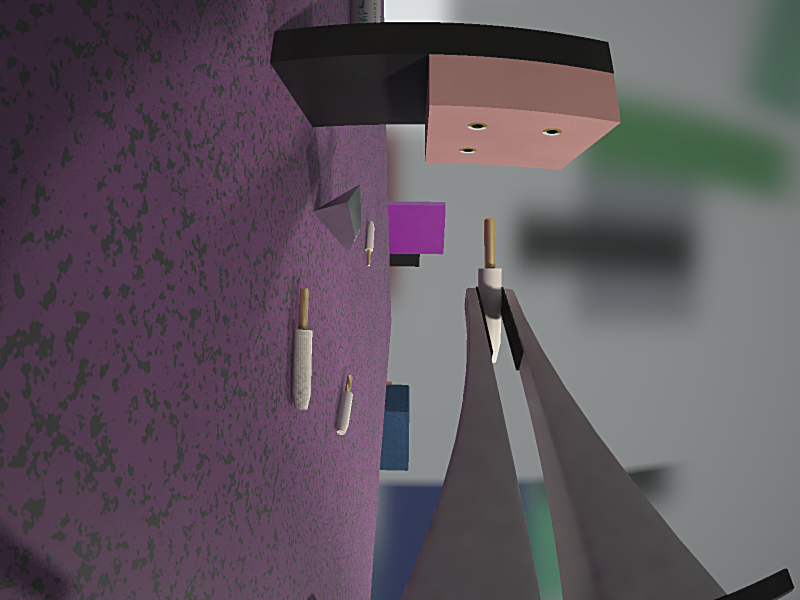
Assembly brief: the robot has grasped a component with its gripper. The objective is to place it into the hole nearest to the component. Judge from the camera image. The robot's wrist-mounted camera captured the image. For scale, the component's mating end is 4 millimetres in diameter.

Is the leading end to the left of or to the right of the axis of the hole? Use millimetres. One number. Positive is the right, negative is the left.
4
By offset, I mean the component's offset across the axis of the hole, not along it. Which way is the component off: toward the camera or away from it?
Away from the camera, 2 mm.
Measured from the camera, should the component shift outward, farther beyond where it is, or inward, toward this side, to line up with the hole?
Inward
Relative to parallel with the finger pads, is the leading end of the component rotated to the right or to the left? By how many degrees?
1° left
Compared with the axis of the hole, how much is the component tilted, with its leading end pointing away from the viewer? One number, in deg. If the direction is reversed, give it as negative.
-1
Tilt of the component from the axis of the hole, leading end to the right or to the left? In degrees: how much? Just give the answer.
0°
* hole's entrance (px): (477, 126)
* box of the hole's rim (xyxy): [471, 123, 483, 128]
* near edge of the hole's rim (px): (477, 123)
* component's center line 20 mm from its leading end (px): (489, 274)
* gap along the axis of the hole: 35 mm
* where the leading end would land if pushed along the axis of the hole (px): (487, 128)
